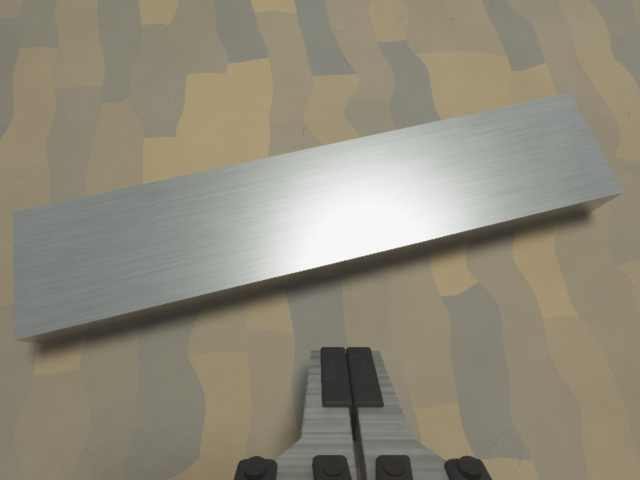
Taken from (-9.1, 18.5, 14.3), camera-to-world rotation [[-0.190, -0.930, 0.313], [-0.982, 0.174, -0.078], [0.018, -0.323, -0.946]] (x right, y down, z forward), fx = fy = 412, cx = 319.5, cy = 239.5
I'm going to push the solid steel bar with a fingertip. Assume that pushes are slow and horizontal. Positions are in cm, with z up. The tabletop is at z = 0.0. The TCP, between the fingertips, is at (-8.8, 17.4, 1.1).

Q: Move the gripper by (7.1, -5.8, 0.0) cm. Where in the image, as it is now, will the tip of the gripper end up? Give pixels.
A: (458, 136)

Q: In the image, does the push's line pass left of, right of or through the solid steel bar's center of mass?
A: Right of it

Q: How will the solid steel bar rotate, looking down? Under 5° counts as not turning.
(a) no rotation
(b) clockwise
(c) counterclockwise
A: c
